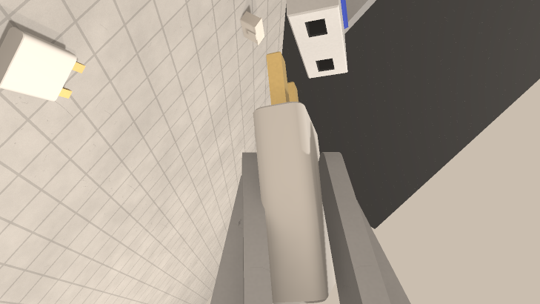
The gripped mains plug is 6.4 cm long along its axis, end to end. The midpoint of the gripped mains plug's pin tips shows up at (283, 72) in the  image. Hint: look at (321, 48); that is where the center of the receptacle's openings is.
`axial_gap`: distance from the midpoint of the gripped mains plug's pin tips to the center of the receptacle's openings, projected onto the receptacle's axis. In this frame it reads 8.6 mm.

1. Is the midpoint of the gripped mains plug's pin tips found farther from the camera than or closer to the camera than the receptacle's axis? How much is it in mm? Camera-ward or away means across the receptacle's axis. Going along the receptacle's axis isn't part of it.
3 mm closer
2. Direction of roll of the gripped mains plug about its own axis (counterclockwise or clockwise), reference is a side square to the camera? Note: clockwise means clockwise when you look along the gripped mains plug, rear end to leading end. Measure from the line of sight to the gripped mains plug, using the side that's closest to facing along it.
Counterclockwise
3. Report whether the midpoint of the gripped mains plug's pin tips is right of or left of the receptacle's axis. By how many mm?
12 mm left
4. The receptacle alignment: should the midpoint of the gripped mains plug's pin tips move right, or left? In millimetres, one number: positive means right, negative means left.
12
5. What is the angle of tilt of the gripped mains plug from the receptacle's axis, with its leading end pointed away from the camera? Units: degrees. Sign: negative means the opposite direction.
-4
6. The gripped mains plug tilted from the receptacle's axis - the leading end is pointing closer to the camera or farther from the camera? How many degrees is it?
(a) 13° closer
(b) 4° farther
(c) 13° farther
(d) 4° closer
d
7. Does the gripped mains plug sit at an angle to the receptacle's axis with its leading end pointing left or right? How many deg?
3° left
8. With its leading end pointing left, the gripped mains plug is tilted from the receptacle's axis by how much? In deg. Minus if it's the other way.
3
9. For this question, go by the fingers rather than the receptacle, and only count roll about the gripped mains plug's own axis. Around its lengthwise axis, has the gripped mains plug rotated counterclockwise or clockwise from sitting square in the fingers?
Counterclockwise
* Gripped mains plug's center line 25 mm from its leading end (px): (291, 153)
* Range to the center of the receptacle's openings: 13.0 cm
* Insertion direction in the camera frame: [-0.01, -0.97, 0.25]
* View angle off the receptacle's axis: 60°
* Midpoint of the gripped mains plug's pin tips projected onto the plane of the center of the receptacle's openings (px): (282, 46)
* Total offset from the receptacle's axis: 12 mm
